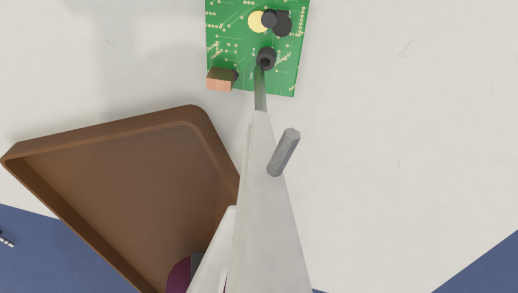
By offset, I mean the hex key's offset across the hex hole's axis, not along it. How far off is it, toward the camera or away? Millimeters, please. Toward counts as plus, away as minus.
-2.5 mm
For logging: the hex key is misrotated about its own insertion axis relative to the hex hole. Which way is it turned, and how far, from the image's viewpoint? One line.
clockwise 13 degrees
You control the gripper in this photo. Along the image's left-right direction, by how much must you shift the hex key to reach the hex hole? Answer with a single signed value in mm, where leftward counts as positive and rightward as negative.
-1.5 mm
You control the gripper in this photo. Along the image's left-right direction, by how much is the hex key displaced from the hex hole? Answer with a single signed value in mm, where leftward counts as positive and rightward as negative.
+1.5 mm
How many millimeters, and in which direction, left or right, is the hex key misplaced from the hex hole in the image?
1.5 mm, left
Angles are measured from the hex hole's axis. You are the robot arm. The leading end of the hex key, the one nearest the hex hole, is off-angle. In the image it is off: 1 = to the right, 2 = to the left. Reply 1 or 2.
2
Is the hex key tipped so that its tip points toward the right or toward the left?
Its tip points toward the left.
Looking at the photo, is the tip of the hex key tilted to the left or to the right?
To the left.
